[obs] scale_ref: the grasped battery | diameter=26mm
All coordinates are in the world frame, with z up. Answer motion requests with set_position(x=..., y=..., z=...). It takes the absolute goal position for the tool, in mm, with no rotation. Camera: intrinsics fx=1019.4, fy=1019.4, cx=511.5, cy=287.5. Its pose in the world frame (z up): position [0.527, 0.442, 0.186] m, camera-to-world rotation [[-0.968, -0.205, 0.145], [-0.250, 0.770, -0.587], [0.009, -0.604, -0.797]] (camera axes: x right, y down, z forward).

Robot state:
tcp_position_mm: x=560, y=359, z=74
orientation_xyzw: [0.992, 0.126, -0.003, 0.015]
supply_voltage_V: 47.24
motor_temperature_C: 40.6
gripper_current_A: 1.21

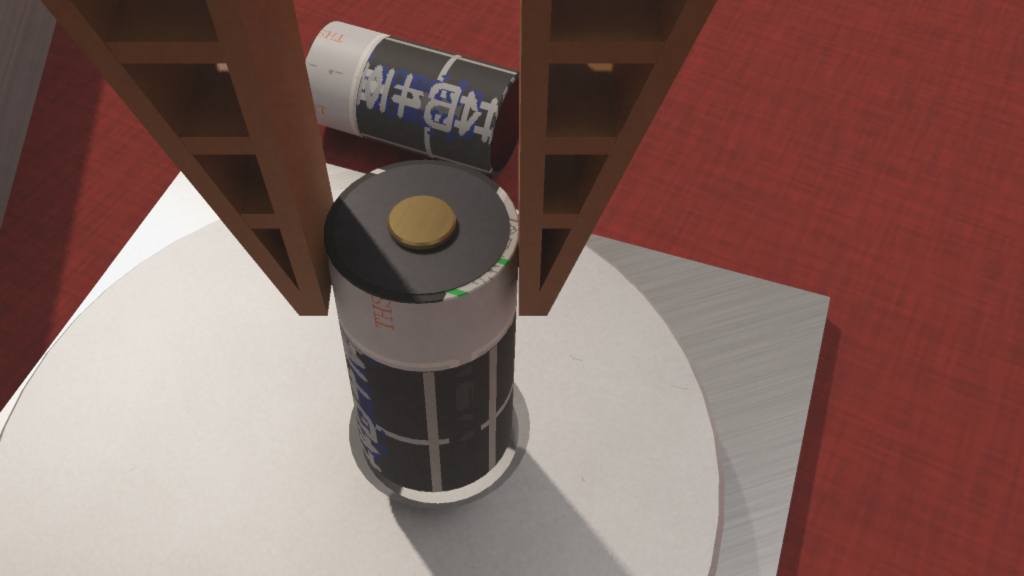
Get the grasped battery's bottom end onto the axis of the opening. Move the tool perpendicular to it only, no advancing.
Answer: set_position(x=561, y=354, z=74)
